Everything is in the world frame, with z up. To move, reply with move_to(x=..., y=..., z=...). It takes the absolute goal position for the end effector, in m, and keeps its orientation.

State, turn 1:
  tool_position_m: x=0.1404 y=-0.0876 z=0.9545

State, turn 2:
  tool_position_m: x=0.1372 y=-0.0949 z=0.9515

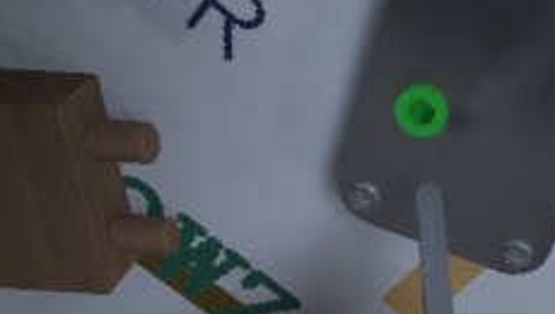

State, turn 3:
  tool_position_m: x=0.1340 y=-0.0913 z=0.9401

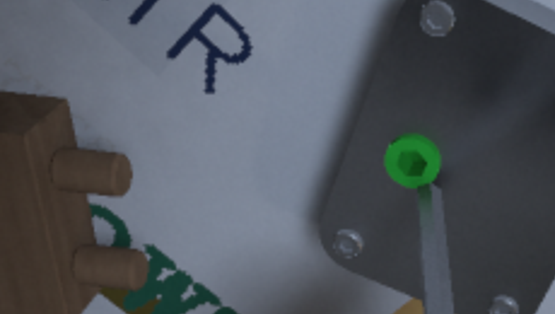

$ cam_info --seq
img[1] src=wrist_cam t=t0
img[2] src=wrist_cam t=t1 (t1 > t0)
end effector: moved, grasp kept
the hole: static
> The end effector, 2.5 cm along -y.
move_to(x=0.1340, y=-0.1163, z=0.9401)
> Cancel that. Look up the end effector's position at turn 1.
x=0.1404 y=-0.0876 z=0.9545
